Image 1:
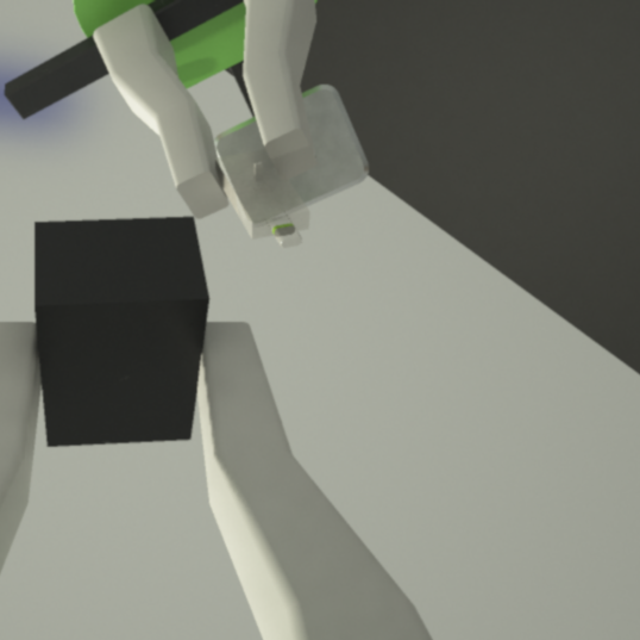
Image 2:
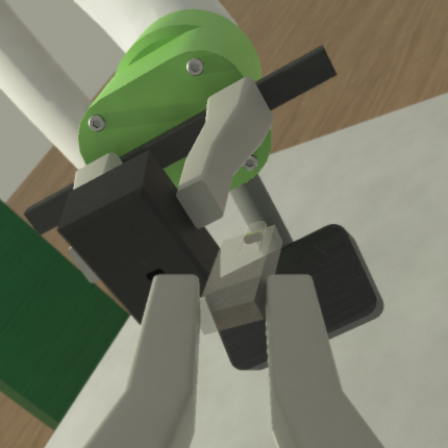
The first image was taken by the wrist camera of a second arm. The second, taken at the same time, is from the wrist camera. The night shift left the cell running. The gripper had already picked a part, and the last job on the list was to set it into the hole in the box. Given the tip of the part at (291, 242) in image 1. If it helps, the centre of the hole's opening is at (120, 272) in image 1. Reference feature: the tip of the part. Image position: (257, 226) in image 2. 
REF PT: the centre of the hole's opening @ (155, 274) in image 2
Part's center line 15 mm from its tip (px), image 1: (262, 195)
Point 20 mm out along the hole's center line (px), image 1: (112, 183)
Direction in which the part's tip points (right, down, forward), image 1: [0.19, 0.62, -0.76]
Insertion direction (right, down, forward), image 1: [0.07, 0.74, -0.67]
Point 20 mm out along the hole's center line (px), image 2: (146, 339)
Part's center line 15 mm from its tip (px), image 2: (242, 272)
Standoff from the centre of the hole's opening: 14 mm
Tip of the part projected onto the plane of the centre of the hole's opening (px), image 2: (255, 185)
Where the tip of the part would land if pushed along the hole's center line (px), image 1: (311, 306)
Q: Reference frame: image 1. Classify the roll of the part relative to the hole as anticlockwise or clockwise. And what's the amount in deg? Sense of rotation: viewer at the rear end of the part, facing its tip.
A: 4.5 degrees clockwise
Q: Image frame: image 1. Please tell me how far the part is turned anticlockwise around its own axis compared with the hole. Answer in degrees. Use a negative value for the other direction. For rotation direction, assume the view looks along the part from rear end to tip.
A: -4.5
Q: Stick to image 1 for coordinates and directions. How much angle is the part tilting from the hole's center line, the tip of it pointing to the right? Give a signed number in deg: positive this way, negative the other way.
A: 8.8
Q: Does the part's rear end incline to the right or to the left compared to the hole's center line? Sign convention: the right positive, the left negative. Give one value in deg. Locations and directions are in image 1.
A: -8.8
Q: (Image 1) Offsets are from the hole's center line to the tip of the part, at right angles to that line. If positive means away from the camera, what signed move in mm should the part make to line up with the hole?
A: -15 mm
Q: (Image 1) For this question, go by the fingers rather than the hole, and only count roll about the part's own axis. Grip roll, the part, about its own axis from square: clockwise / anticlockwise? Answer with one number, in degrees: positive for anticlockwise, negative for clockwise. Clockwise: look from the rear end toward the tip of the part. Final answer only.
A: 24.9
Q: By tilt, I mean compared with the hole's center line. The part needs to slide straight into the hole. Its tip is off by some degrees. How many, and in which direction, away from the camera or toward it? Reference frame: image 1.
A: 7.1 degrees, toward the camera.
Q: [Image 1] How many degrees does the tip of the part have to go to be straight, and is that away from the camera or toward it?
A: 7.1°, away from the camera
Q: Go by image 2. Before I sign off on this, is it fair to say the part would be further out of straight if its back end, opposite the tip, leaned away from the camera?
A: No
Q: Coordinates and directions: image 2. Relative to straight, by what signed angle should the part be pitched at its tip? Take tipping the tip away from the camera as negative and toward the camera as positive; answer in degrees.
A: +3.6°
